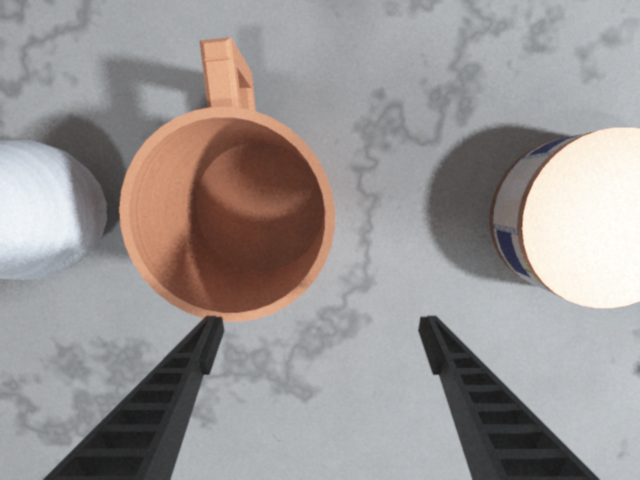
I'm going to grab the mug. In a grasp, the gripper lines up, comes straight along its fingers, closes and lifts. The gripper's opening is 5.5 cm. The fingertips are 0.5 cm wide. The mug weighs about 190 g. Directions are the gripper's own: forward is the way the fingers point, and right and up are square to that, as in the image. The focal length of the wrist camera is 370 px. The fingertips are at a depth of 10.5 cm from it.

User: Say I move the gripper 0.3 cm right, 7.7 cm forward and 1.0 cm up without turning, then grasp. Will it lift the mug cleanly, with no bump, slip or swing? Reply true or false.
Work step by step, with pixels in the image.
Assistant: Open fingertips: (266, 192) and (387, 192)
Their height above the table: 4.0 cm
Way in: clear.
The fingers overlap it by 3.8 cm from their tips.
Width at the pads: 0.4 cm
Once gripped, the pads press on it about 10° from head-on.
Weight: about 190 g
Center of mass: (249, 198)
The pads can hold that.
Answer: true

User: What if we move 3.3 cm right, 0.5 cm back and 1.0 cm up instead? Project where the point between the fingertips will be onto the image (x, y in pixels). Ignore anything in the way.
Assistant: (448, 304)

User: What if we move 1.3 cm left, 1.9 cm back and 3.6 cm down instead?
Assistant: (275, 467)

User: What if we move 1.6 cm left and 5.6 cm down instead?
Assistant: (277, 446)

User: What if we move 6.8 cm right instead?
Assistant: (562, 323)

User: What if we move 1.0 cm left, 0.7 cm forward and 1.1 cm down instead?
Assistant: (288, 336)

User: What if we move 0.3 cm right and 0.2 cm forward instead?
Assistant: (333, 319)

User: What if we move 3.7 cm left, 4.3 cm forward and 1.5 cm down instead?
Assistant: (228, 281)

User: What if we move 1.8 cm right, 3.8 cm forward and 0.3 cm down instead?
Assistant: (367, 262)
